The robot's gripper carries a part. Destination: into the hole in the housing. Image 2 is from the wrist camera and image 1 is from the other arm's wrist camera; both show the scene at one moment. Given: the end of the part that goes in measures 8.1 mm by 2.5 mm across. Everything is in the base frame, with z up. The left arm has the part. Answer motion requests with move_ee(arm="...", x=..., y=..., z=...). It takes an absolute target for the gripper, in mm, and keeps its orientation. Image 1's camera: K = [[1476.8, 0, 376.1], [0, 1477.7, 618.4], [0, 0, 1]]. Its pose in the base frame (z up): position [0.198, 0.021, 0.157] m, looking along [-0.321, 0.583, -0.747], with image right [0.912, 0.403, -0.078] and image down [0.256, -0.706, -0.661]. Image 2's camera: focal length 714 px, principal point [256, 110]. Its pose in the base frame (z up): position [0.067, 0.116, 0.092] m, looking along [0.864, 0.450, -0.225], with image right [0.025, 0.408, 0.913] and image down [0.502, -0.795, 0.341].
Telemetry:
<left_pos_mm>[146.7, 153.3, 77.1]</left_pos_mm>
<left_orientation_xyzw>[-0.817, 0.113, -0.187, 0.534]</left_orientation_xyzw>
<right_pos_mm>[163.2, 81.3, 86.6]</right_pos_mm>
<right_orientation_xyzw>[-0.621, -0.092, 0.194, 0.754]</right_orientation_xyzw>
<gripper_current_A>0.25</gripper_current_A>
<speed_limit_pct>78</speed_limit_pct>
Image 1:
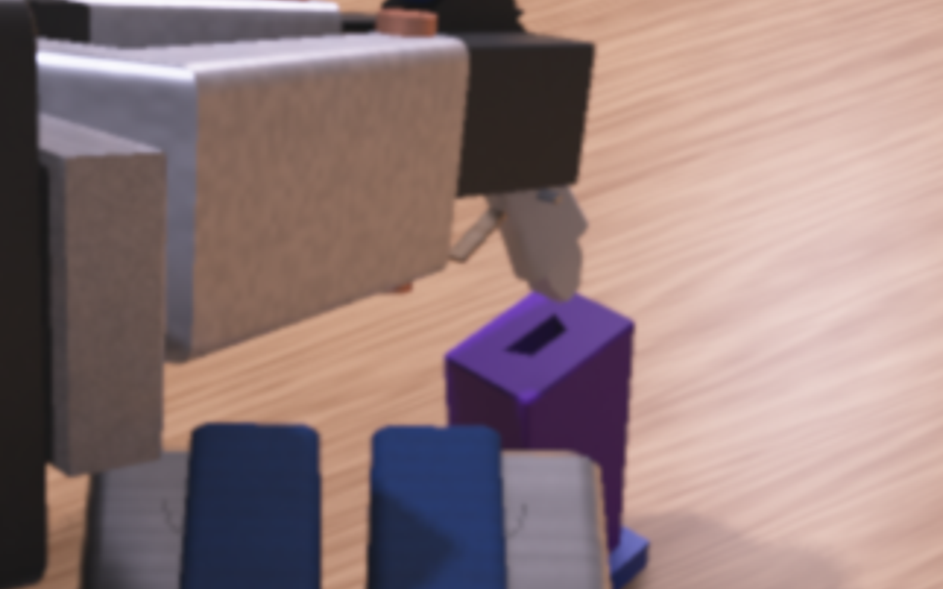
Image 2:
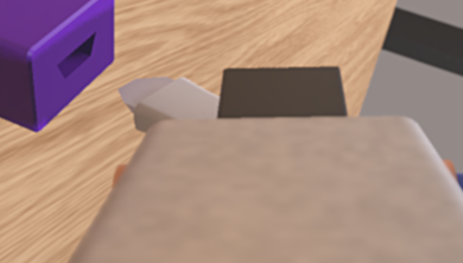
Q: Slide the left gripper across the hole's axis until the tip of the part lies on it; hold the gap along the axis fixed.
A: move_ee(arm="left", x=143.0, y=153.1, z=77.1)
